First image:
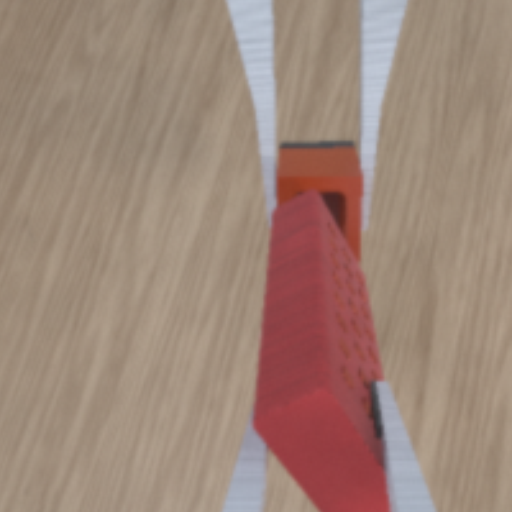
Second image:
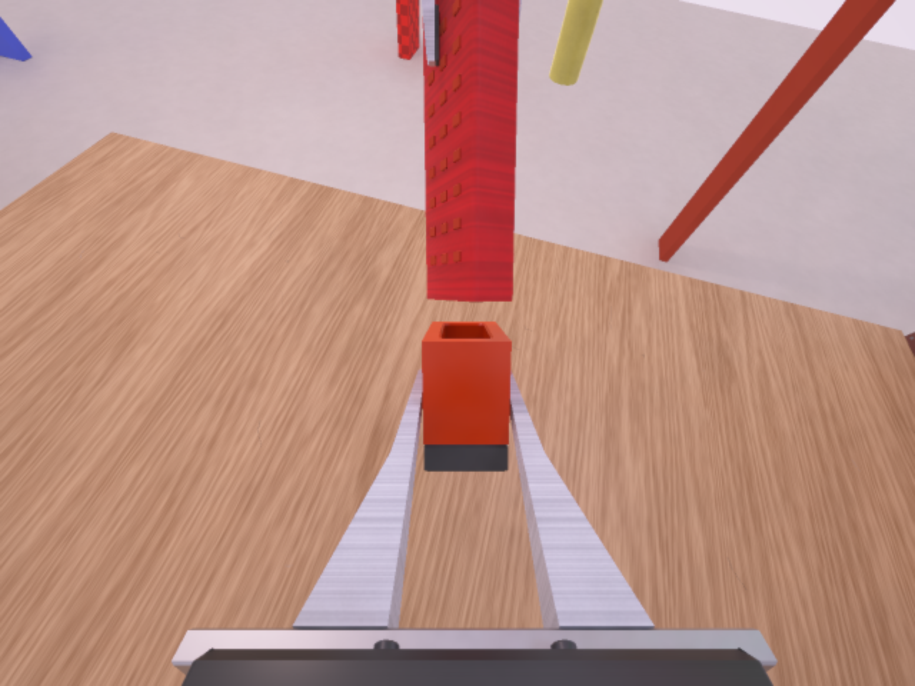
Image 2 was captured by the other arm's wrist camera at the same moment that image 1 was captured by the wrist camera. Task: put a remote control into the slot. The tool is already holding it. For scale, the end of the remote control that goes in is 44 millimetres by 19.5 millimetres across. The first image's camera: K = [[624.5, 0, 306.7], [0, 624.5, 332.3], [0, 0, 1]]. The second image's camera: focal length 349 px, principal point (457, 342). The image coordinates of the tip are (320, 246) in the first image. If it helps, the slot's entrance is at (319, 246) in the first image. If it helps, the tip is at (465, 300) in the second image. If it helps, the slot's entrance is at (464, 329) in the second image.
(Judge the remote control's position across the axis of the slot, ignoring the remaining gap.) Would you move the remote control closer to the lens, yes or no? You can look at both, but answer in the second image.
No
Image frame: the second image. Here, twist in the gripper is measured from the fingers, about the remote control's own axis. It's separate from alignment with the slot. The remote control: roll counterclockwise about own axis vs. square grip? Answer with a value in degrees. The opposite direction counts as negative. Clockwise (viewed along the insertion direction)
28
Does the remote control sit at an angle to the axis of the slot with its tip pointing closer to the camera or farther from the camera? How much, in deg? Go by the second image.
2° closer
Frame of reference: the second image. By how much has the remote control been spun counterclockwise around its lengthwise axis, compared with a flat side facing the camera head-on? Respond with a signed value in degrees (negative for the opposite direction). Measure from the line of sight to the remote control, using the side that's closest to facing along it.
30
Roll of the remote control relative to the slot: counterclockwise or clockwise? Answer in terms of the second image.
counterclockwise
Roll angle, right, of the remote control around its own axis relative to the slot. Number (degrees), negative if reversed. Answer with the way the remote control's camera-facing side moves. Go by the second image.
28
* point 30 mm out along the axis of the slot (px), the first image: (321, 279)
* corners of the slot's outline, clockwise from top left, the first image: (293, 193), (345, 193), (343, 295), (295, 295)
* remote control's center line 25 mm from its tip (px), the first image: (322, 277)
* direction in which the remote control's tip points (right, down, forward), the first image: [-0.01, -0.55, 0.84]
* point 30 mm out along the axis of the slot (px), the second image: (465, 261)
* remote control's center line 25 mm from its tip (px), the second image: (466, 239)
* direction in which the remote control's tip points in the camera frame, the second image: [0.00, 0.99, 0.15]
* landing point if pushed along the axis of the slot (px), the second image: (465, 331)
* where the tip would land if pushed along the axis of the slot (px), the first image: (319, 233)
